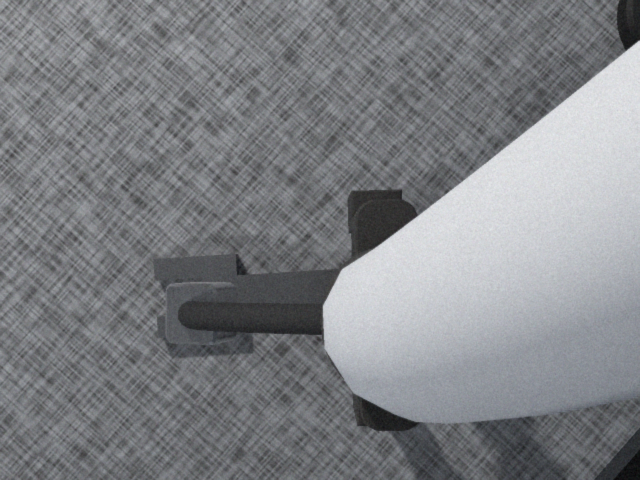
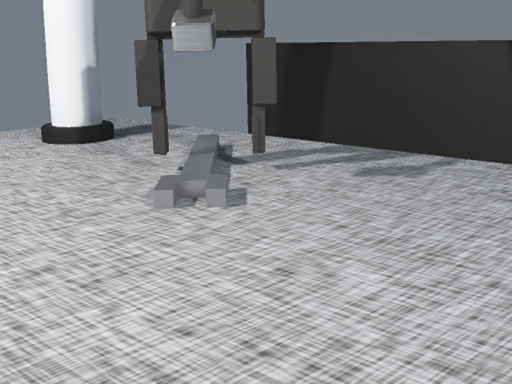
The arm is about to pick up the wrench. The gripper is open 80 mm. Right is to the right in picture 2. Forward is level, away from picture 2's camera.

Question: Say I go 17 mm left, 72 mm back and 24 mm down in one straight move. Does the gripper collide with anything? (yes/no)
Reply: yes
